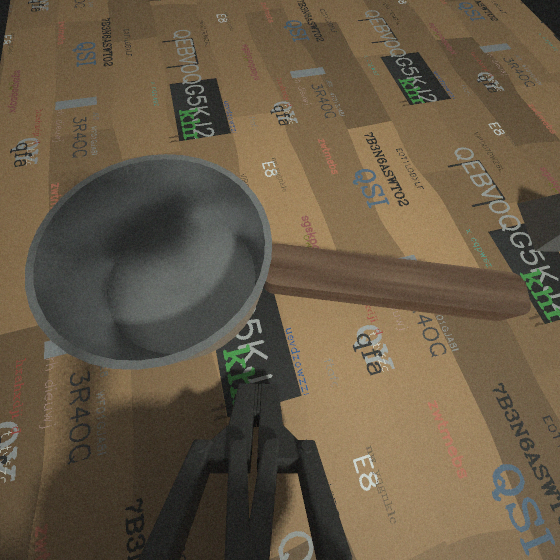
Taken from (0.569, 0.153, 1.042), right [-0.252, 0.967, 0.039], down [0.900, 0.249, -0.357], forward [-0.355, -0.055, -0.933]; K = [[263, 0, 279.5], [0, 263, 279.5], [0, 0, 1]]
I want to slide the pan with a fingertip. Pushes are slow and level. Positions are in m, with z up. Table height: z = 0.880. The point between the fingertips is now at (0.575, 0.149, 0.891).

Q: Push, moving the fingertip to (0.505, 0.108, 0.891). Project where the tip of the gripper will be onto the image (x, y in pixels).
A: (227, 256)

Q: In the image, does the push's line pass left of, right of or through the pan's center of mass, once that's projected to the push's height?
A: Right of it

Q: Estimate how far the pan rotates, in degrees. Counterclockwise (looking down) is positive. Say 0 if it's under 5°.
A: 24

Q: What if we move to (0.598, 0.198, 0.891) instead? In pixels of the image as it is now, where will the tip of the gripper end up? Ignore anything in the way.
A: (340, 468)

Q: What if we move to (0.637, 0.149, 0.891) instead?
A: (218, 538)
